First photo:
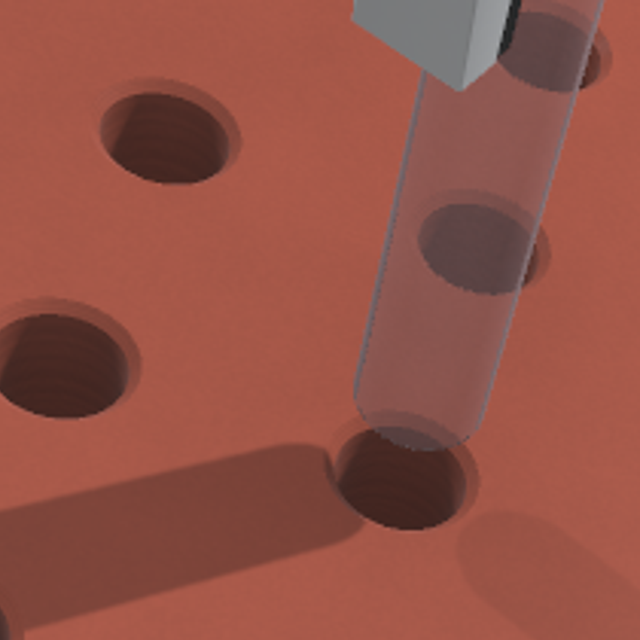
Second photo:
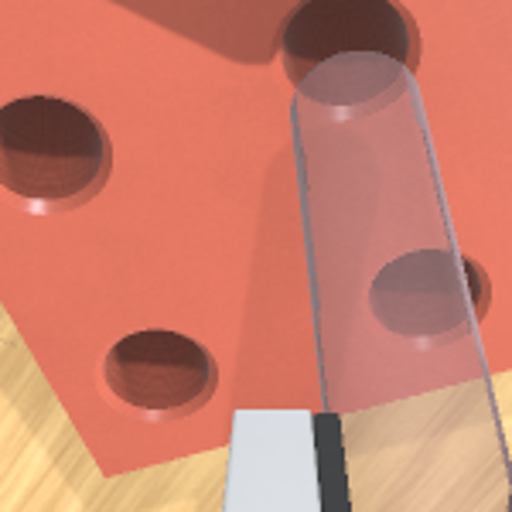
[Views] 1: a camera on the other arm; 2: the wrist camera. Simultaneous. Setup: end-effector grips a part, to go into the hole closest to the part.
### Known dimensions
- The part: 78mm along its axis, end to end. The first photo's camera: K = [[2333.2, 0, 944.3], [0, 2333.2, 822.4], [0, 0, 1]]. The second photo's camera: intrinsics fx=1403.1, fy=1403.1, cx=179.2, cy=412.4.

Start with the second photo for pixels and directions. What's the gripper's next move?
It's lined up and straight, so slide it straight in.
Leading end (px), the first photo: (417, 404)
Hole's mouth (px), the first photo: (402, 470)
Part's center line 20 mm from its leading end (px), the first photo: (449, 281)
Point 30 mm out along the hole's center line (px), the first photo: (448, 294)
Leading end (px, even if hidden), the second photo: (354, 105)
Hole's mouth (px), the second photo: (345, 54)
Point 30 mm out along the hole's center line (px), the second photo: (370, 200)
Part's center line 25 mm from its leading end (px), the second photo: (378, 237)
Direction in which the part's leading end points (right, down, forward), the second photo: [0.00, -0.68, 0.73]
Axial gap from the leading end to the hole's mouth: 11.8 mm
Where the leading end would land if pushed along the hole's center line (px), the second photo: (345, 52)
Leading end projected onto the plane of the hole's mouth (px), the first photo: (401, 469)
